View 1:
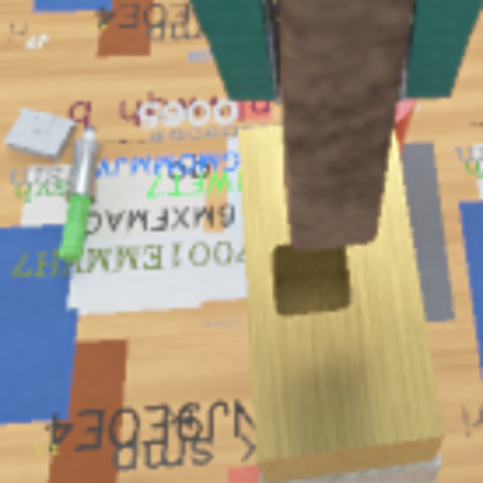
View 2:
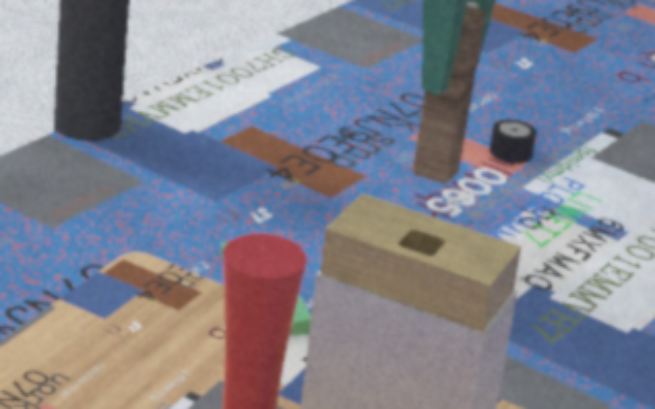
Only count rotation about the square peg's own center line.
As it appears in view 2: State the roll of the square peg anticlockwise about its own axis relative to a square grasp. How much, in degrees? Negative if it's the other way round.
6
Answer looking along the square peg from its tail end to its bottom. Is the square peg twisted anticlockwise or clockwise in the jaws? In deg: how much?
anticlockwise, 6 deg
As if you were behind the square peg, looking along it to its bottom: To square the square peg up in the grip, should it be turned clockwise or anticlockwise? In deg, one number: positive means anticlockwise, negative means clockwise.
-6
